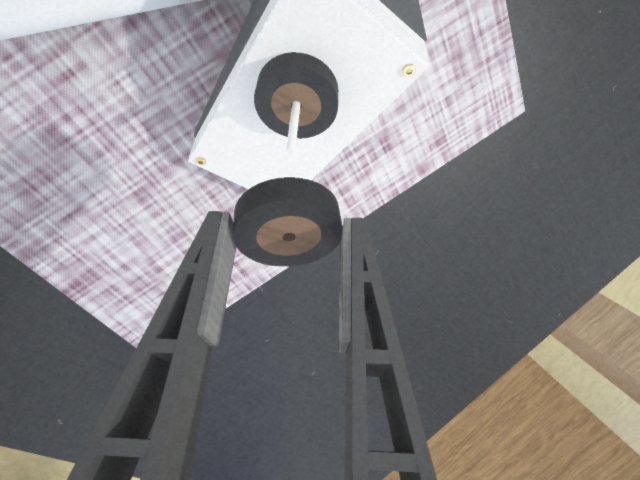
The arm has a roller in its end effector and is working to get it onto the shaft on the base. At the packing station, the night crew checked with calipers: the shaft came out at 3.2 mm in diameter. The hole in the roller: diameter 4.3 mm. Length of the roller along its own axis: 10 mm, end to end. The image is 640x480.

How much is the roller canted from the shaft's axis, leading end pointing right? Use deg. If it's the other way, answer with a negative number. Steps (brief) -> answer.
Leading end at (287, 213)
10 mm back along its center line: (289, 238)
If it were straight, that would be at (284, 239)
The difference has a component of 4.7 px right
At about 3.26 px/mm, that's 4.7 / 3.26 = 1.4 mm
Its back end leans asin(1.4 / 10) = 8° that way, so its leading end points left
Answer: -8

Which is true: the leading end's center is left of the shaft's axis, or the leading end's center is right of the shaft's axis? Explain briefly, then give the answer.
Leading end at (287, 213), shaft at (290, 151)
Gap along the axis ≈ 26.6 mm
Pushed straight on, it lands at (294, 155)
Its miss has a component of 4.5 px right
Scale that way ≈ 2.78 px/mm
Offset = 4.5 / 2.78 = 1.6 mm
Answer: Right

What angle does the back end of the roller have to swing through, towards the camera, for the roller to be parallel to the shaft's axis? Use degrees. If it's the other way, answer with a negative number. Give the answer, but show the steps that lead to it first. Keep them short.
Leading end at (287, 213)
10 mm back along its center line: (289, 238)
If it were straight, that would be at (284, 239)
The difference has a component of 1.4 px towards the camera
At about 1.76 px/mm, that's 1.4 / 1.76 = 0.8 mm
Its back end leans asin(0.8 / 10) = 5° that way, so its leading end points away from the camera
Answer: -5

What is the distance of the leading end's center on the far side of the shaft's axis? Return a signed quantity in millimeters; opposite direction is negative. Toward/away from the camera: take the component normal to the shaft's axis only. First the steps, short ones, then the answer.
Leading end at (287, 213), shaft at (290, 151)
Gap along the axis ≈ 26.6 mm
Pushed straight on, it lands at (294, 155)
Its miss has a component of 3.6 px away from the camera
Scale that way ≈ 2.04 px/mm
Offset = 3.6 / 2.04 = 1.8 mm
Answer: 1.8

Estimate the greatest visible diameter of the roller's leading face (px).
105 px

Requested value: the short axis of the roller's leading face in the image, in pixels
69 px

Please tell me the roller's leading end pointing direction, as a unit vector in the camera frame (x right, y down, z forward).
[-0.11, -0.80, 0.59]

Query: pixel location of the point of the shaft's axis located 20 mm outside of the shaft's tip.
(284, 193)

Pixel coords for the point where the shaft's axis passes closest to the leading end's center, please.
(282, 209)
